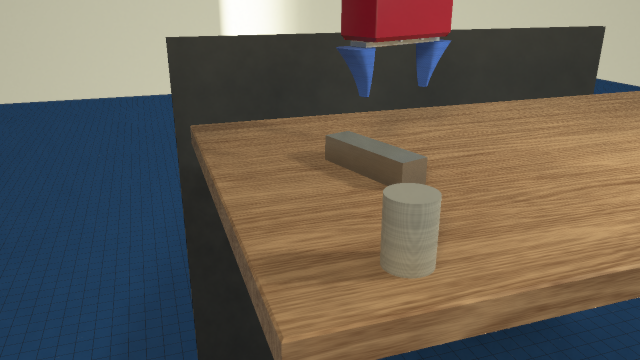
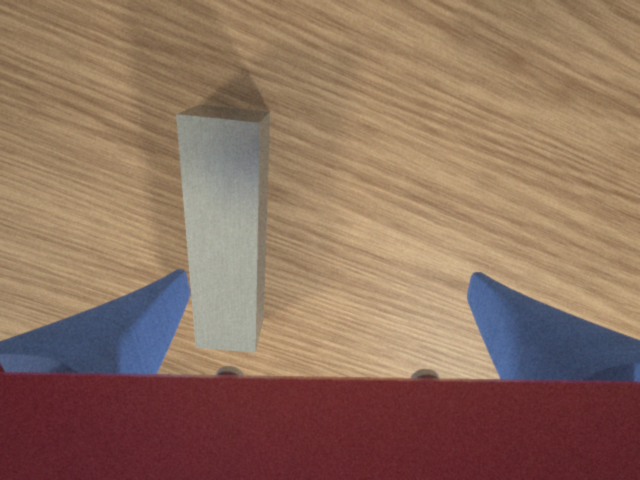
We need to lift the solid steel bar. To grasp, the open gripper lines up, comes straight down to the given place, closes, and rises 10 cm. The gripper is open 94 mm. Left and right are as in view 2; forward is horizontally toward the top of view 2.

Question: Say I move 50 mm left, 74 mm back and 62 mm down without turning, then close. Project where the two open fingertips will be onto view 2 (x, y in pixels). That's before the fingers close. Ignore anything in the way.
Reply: (161, 326) and (321, 328)

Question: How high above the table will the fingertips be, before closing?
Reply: 15 mm

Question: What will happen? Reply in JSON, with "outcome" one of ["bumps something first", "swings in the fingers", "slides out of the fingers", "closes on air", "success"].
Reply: {"outcome": "swings in the fingers"}

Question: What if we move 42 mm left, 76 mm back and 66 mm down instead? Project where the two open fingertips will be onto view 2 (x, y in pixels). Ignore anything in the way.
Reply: (177, 324) and (334, 325)

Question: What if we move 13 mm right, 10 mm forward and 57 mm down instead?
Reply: (254, 196) and (459, 197)

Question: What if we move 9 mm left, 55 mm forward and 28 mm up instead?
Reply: (51, 132) and (528, 132)

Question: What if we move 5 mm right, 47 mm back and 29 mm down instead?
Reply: (236, 331) and (439, 334)
